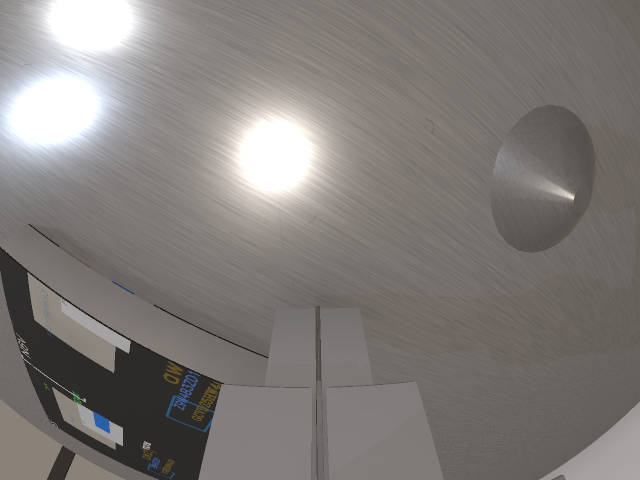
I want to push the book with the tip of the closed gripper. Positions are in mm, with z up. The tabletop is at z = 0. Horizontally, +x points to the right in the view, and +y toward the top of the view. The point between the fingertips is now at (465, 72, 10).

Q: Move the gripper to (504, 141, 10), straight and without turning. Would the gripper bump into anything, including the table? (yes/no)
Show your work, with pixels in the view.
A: Path of the gripper's tip: (317, 326) to (448, 140)
Height above the table: 10 mm to 10 mm
Nothing is in the way.
Answer: no

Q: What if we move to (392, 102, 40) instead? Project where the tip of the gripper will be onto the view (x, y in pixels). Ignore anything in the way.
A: (77, 305)

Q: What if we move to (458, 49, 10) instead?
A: (300, 366)

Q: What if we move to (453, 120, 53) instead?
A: (245, 290)
